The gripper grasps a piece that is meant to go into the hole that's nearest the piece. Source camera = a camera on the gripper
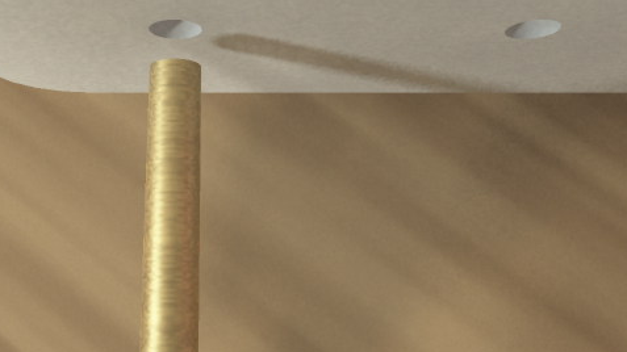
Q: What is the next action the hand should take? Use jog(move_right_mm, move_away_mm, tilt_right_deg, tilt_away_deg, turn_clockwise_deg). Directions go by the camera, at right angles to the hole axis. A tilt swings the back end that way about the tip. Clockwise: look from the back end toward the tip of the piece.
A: jog(-0.1, 0.0, 0, 0, 0)
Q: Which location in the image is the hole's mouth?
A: (175, 29)
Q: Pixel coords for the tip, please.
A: (175, 66)
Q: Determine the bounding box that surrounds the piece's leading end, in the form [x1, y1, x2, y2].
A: [149, 58, 201, 74]
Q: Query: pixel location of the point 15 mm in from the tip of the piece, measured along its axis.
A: (171, 225)
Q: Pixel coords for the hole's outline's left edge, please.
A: (148, 28)
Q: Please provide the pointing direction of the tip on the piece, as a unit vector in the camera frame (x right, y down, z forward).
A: [0.00, -0.94, 0.35]
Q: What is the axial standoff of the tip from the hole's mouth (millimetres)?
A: 4
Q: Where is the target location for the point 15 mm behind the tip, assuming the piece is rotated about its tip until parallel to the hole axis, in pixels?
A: (171, 225)
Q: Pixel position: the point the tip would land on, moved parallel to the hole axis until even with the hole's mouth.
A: (176, 29)
